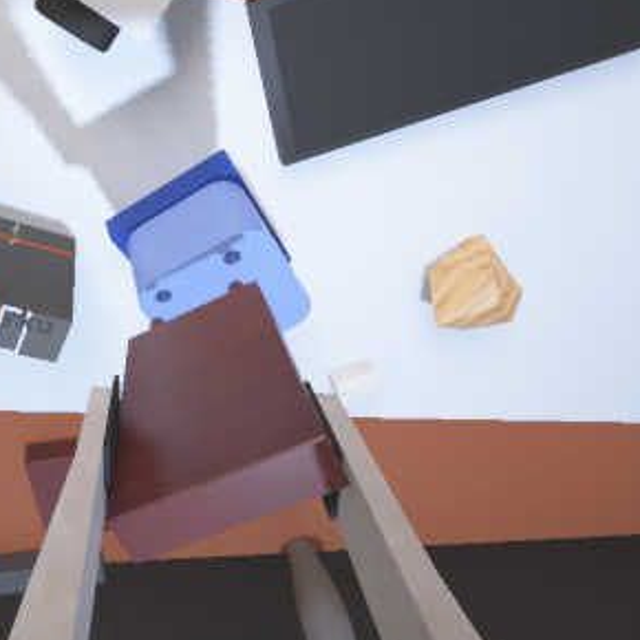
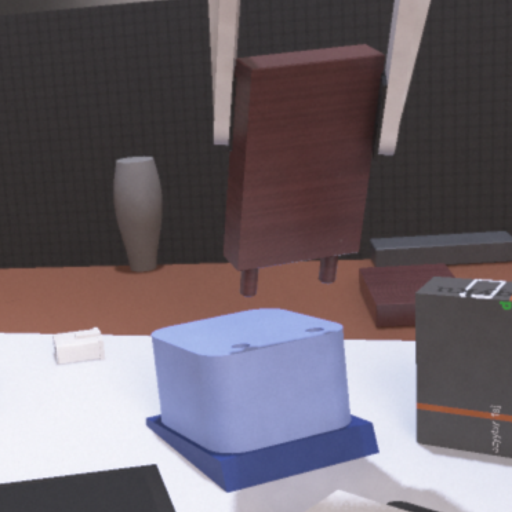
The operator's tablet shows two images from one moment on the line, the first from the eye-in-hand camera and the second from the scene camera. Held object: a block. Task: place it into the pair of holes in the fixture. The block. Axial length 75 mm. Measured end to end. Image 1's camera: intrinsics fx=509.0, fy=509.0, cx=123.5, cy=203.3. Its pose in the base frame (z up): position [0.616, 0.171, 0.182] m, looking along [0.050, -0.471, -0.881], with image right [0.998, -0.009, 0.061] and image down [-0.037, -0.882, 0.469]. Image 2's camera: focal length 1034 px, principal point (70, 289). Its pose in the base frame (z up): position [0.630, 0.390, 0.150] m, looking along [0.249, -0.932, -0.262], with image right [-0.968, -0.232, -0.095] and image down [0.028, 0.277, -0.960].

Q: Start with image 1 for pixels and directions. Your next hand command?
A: Swing the block's back end 4° right and 21° to the far side, pivoting on its leading end. Twist it 5° counterclockwise, as seen from its back end. Shift the block 0.0035 m right and 0.0048 m to the far side. Then slide it straight in.
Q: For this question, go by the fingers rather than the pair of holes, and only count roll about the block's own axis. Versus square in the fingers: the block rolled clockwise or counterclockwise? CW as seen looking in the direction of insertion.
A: counterclockwise
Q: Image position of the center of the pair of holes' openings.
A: (197, 277)
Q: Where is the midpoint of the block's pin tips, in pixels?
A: (196, 306)
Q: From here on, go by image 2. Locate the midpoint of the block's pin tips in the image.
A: (287, 287)
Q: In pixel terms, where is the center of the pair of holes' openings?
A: (278, 337)
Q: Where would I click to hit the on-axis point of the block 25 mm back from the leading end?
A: (294, 216)
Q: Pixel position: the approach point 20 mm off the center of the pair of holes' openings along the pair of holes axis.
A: (271, 277)
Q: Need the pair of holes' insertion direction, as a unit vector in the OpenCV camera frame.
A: [0.13, 0.98, 0.16]
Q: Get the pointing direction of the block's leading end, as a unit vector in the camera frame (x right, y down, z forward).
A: [0.02, 0.87, 0.50]
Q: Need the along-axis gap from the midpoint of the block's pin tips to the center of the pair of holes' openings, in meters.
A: 0.0170 m
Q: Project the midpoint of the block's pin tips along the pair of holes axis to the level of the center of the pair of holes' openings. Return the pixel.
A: (292, 339)
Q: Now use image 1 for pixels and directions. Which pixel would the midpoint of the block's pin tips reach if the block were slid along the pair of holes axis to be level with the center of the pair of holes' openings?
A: (184, 270)
